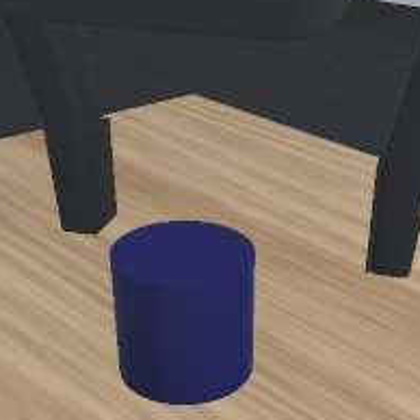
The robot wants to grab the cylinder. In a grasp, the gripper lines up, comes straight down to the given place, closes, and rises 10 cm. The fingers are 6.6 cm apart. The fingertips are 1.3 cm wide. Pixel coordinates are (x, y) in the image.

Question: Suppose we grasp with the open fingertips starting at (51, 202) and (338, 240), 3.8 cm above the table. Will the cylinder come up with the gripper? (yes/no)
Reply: no
